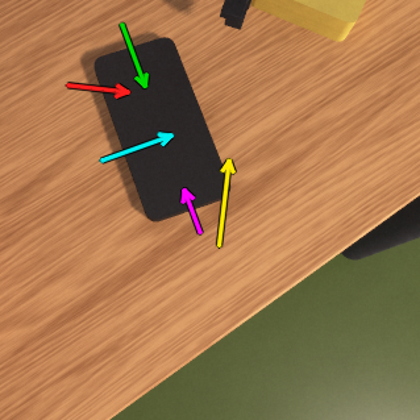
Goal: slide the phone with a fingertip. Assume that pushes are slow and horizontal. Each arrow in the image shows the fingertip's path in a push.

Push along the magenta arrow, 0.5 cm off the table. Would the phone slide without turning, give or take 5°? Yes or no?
Yes

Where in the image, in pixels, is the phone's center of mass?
(160, 126)

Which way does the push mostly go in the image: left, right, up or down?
up
